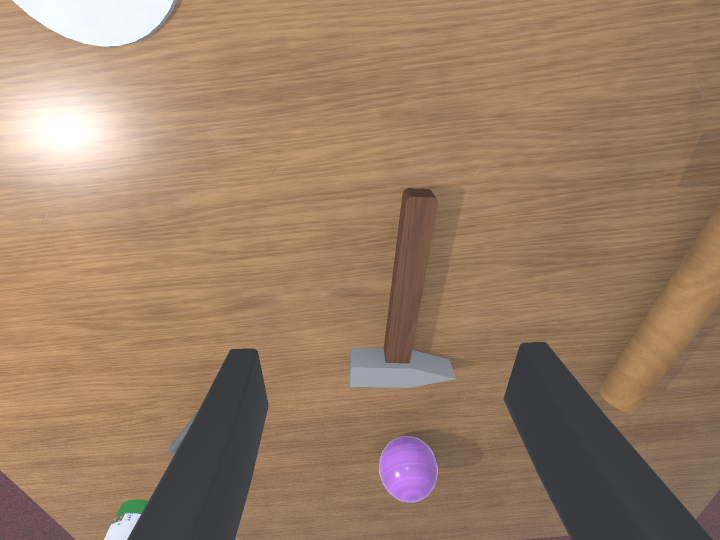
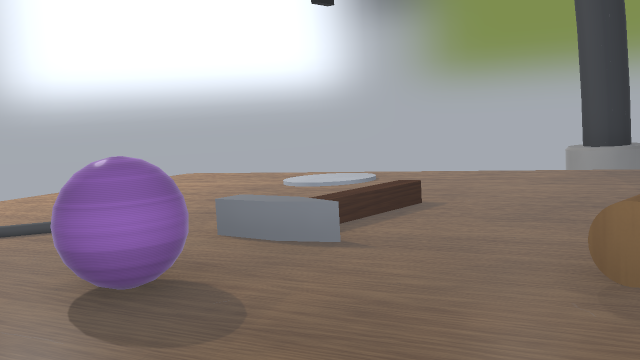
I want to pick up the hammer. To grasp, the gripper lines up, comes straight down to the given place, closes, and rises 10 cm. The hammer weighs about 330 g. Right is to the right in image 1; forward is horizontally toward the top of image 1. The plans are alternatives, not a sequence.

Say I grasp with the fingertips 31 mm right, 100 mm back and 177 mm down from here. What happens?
A finger hits the table on the way in.

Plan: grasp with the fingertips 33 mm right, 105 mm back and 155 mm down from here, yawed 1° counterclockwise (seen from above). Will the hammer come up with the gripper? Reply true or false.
true

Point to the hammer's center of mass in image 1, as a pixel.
(393, 360)
